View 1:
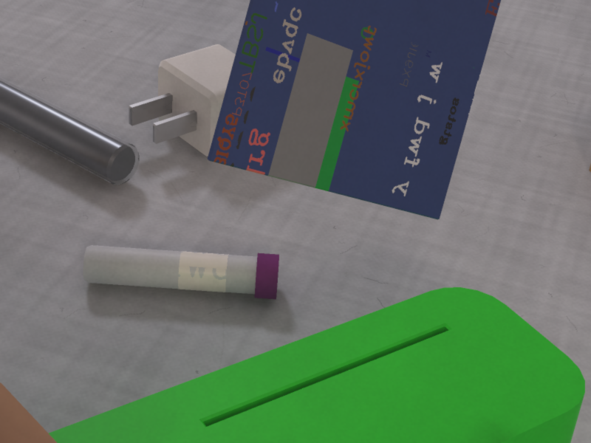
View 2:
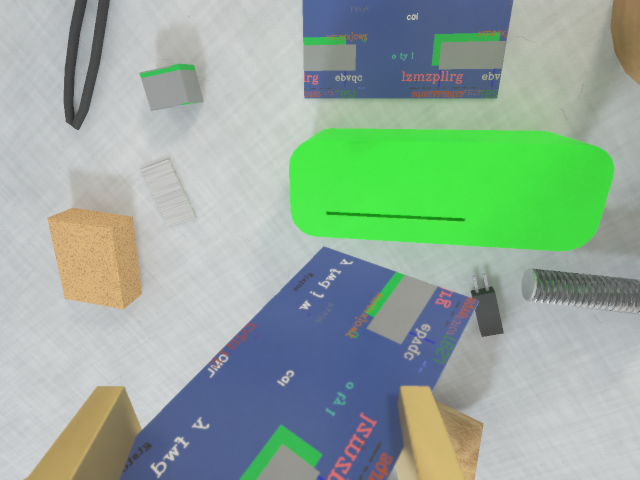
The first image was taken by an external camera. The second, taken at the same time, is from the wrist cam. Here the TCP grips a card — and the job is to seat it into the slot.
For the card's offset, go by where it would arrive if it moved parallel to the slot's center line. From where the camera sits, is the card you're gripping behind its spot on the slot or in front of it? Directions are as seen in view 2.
Behind
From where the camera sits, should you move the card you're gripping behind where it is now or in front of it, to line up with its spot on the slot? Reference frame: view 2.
In front
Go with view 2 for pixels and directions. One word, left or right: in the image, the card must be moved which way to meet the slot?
right
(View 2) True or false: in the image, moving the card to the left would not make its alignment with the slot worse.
False
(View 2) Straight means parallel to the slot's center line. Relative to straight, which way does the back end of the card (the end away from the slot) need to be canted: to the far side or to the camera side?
Camera side
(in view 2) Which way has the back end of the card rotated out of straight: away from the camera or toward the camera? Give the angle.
Away from the camera, 18°
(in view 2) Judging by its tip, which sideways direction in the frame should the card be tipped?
Left
